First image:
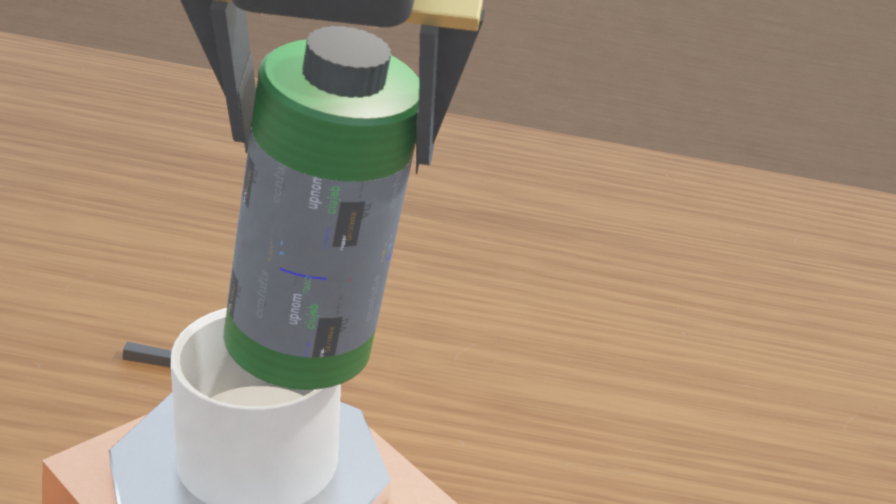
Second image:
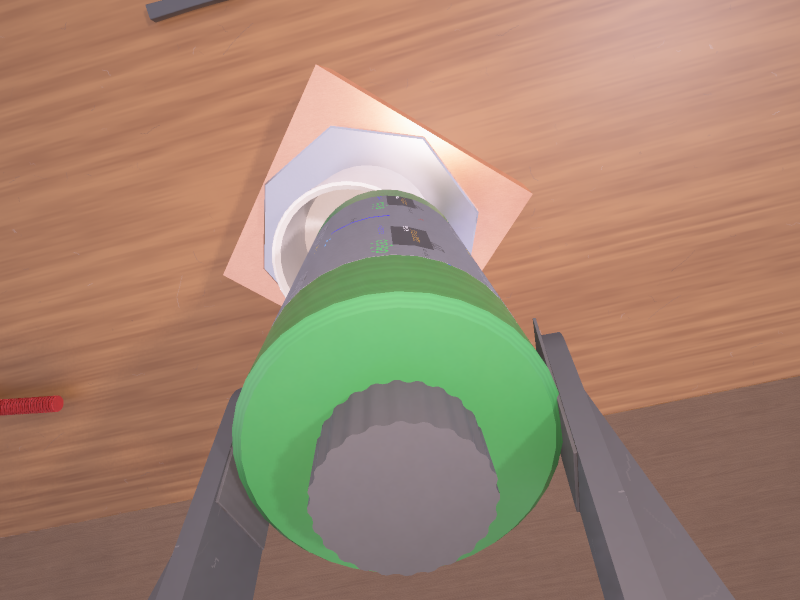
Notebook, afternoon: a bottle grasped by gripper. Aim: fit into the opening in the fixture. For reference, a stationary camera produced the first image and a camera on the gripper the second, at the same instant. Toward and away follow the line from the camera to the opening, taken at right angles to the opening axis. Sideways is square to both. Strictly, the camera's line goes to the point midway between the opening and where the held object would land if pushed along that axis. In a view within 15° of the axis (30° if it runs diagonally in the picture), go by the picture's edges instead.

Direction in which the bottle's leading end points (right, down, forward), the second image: [-0.04, -0.34, 0.94]
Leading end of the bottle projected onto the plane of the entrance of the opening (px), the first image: (296, 360)
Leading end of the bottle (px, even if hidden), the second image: (386, 262)
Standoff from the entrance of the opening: 8.3 mm
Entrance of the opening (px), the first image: (256, 353)
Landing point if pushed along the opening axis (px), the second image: (388, 257)
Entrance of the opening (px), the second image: (350, 263)
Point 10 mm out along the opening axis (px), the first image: (256, 334)
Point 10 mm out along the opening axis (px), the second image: (346, 270)

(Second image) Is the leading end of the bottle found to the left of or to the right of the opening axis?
Right

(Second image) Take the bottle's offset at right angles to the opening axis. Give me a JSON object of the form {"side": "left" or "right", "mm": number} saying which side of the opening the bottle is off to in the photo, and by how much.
{"side": "right", "mm": 13.4}
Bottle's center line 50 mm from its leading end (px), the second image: (389, 306)
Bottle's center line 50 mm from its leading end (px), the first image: (314, 243)
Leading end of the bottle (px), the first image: (297, 343)

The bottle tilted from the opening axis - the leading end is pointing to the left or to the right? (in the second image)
Left

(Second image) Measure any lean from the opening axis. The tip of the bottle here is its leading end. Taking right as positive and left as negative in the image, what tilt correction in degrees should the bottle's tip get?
6°

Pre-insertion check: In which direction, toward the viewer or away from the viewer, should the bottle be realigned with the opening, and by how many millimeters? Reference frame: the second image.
Away from the viewer, 9.8 mm

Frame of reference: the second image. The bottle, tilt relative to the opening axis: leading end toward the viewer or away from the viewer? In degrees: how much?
Away, 4°

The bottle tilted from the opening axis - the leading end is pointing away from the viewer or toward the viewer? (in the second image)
Away
